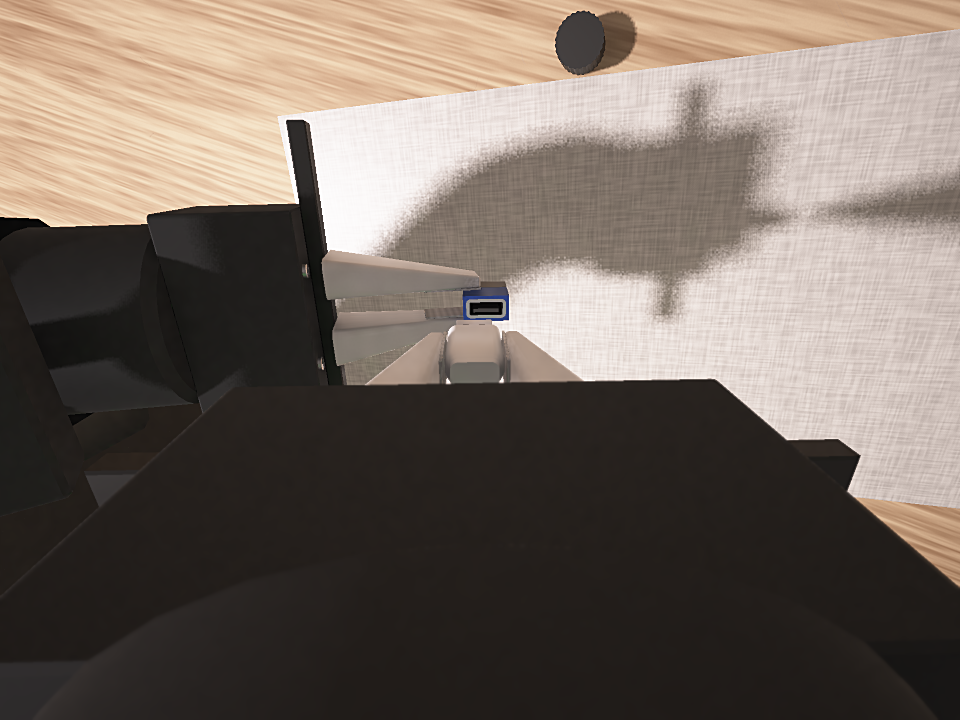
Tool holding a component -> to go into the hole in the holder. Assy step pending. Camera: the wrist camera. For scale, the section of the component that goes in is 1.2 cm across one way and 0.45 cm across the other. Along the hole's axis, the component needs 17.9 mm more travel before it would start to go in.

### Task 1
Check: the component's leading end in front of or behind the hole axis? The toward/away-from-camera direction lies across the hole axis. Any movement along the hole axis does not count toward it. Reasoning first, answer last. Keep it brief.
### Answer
Tip at x=474, y=326, hole at x=486, y=308
Gap along the axis ≈ 17.9 mm
Pushed straight in, it lands at x=473, y=310
Its miss has a component of 1.6 px away from the viewer
Scale that way ≈ 2.57 px/mm
Offset = 1.6 / 2.57 = 0.6 mm
Final answer: behind
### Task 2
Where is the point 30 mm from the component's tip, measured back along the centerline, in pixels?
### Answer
x=474, y=360
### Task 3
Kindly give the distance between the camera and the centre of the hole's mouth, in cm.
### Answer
16.9 cm
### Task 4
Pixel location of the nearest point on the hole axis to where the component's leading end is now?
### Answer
x=487, y=323
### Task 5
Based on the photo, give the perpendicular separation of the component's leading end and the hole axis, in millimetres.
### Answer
4.7 mm
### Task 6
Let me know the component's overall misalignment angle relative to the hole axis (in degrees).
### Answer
0 degrees
